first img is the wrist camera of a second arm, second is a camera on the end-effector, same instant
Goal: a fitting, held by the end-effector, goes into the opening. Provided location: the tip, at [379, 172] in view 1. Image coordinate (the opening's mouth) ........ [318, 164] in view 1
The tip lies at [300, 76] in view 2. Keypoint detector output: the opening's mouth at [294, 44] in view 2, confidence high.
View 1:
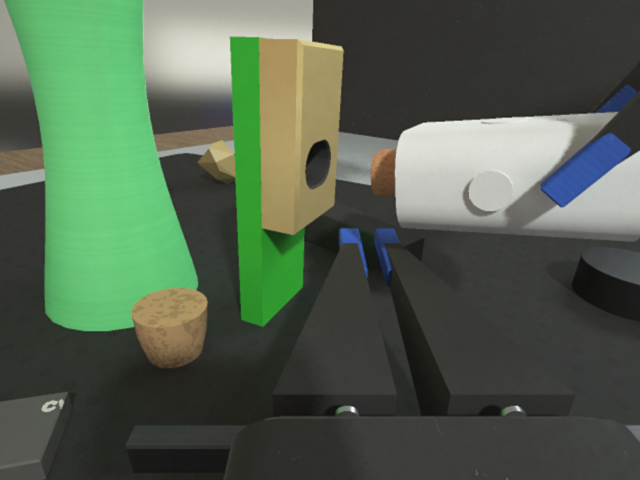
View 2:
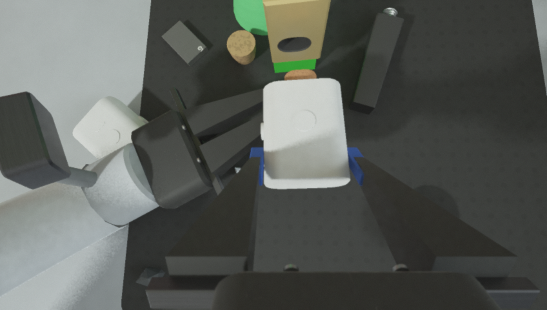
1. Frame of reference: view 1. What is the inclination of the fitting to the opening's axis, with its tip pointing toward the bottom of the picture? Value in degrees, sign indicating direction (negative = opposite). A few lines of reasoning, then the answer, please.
Tip at [379, 172]
50 mm back along its center line: [508, 172]
If it were straight, that would be at [506, 190]
The difference has a component of 18.4 px toward the top of the picture
At about 2.72 px/mm, that's 18.4 / 2.72 = 6.8 mm
Its rear end leans asin(6.8 / 50) = 8° that way, so its tip points toward the bottom of the picture
Answer: 8
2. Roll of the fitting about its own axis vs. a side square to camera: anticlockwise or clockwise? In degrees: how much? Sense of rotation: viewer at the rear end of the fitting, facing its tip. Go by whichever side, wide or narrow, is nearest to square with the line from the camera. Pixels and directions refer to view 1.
anticlockwise, 11 degrees
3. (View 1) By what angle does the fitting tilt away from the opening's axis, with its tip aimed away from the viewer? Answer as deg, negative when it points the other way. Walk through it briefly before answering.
If it were straight, the fitting would be seen about 76° from end-on
It's seen about 72° from end-on
Its rear end leans 76 - 72 = 4° toward the viewer, so its tip points away from the viewer
Answer: 4
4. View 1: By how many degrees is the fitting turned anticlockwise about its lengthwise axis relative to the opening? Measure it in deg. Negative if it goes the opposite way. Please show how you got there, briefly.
Across its tip, its midline runs from [379, 151] to [380, 192]
Matched to the opening, that would run from [379, 151] to [380, 192]
So it's rolled about 0°
Answer: 0
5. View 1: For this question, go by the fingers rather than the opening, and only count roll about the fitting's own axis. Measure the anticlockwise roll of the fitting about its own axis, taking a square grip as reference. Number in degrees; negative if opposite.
4
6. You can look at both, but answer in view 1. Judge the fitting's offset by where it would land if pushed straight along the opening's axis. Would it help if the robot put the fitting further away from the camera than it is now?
No
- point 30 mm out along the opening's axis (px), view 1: [384, 173]
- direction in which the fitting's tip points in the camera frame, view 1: [-0.90, -0.07, 0.44]
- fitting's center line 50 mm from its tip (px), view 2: [303, 134]
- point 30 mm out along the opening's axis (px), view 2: [297, 79]
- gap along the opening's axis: 27.4 mm
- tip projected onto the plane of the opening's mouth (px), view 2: [297, 44]
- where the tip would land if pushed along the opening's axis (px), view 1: [321, 164]
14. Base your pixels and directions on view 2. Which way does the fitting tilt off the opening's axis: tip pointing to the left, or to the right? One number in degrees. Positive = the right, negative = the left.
1
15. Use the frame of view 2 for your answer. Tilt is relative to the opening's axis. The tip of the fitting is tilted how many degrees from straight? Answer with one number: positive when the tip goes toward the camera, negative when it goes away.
-9°
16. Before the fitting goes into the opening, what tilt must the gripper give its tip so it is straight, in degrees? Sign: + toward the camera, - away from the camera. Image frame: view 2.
+9°
